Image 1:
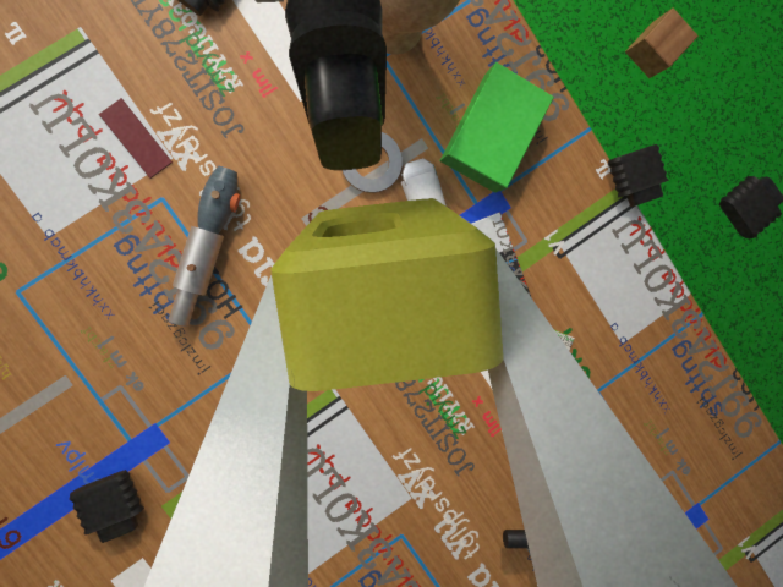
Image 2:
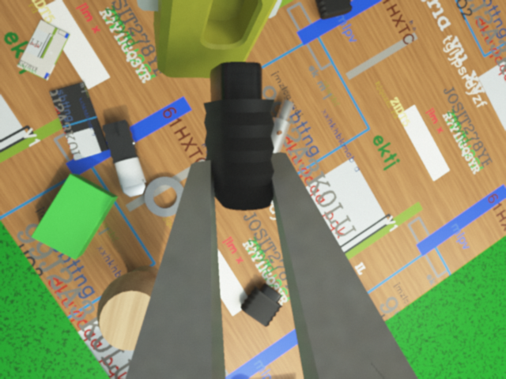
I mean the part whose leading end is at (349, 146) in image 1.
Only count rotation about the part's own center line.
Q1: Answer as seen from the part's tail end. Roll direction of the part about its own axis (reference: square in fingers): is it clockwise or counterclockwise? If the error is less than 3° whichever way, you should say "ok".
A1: clockwise
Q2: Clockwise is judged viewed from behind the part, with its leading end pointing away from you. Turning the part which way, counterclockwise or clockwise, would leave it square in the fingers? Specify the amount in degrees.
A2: 13° counterclockwise
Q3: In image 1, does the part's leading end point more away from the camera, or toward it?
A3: toward
